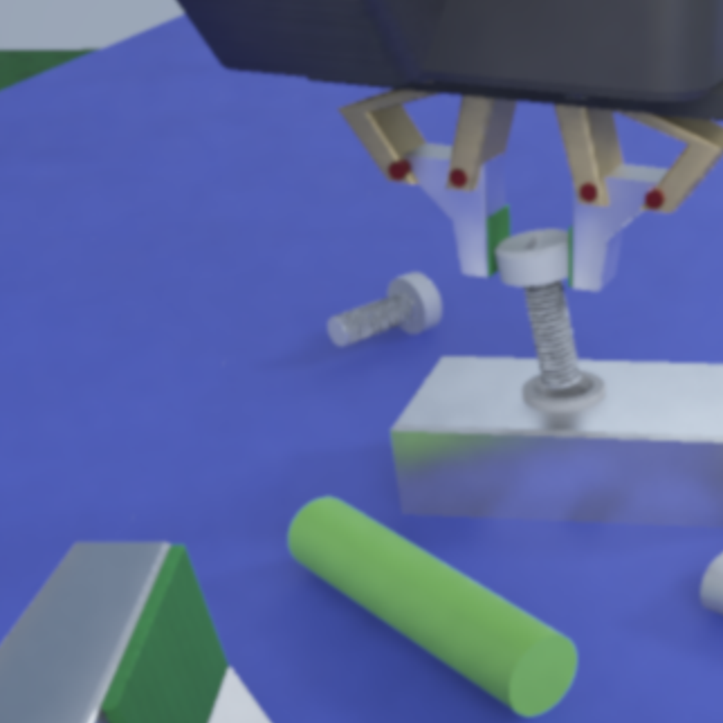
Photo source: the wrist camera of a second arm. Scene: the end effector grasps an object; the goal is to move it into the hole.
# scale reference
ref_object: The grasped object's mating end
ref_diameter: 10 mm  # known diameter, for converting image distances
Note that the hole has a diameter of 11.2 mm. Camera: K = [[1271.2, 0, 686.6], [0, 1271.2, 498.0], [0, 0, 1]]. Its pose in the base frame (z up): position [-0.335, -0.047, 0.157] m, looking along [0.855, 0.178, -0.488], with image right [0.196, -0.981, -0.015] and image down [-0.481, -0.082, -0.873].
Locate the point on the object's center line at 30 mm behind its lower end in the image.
[539, 265]
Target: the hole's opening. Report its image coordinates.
[563, 385]
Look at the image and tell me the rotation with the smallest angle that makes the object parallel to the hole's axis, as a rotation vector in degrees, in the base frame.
[7, 0, 0]
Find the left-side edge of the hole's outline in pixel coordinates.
[541, 387]
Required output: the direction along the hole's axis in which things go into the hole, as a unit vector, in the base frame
[0.00, 0.00, -1.00]
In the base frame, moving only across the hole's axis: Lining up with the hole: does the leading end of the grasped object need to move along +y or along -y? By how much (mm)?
0.0 mm
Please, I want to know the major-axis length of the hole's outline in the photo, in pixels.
45 px
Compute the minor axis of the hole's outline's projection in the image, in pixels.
18 px
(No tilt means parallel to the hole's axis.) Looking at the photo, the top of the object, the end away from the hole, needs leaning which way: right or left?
right
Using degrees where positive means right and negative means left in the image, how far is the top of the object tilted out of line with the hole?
-7°
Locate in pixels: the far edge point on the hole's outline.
[563, 376]
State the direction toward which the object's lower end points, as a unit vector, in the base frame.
[0.01, -0.12, -0.99]
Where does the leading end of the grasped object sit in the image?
[561, 380]
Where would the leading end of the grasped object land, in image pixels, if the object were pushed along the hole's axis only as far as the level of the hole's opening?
[562, 387]
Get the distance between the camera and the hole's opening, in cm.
32.1 cm
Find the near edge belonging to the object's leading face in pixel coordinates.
[562, 388]
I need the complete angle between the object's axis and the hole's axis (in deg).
7°
